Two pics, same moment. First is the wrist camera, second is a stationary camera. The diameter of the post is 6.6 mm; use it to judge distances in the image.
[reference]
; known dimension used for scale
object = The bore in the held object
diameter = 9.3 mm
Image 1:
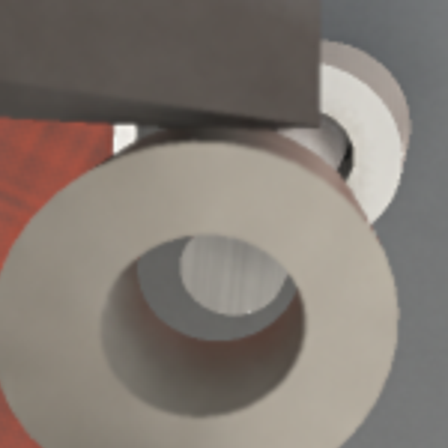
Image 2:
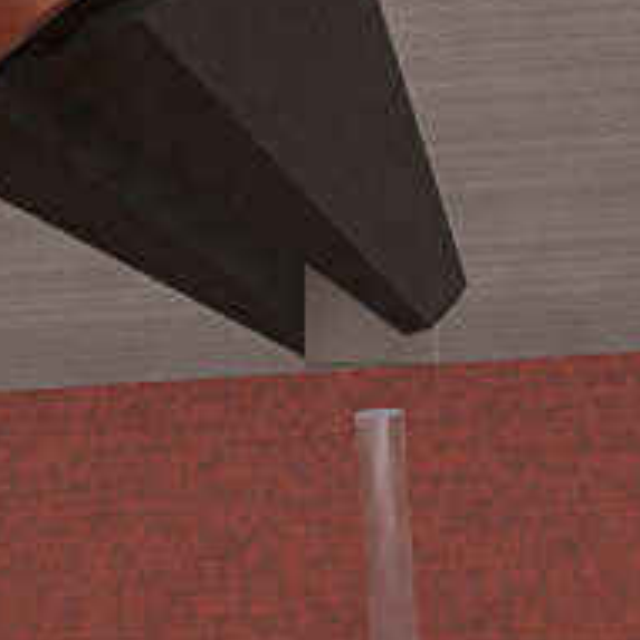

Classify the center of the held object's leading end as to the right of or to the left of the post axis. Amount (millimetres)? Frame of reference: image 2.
left, 0.6 mm

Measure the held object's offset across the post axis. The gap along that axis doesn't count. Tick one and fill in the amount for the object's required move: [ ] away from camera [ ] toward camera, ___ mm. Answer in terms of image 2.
Toward camera, 2.1 mm

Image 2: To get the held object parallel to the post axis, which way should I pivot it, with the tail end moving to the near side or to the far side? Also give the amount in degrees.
near side, 11 degrees

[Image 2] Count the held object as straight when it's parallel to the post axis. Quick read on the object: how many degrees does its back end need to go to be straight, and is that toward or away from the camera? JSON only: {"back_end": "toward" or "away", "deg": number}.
{"back_end": "toward", "deg": 11}
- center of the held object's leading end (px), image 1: (221, 268)
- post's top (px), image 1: (233, 269)
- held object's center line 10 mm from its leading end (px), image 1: (212, 301)
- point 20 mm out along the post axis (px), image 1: (159, 388)
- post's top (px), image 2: (379, 413)
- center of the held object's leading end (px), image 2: (372, 366)
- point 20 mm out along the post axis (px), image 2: (370, 269)
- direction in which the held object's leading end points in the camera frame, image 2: [0.00, 1.00, -0.04]
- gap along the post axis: 6.3 mm
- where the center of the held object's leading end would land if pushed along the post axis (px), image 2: (375, 410)
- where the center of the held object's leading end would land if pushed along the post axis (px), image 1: (239, 239)

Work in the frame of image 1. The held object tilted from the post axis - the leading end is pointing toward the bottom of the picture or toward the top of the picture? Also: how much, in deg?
down, 7 degrees

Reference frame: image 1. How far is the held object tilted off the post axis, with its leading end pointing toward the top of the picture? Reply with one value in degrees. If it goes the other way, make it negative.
-7
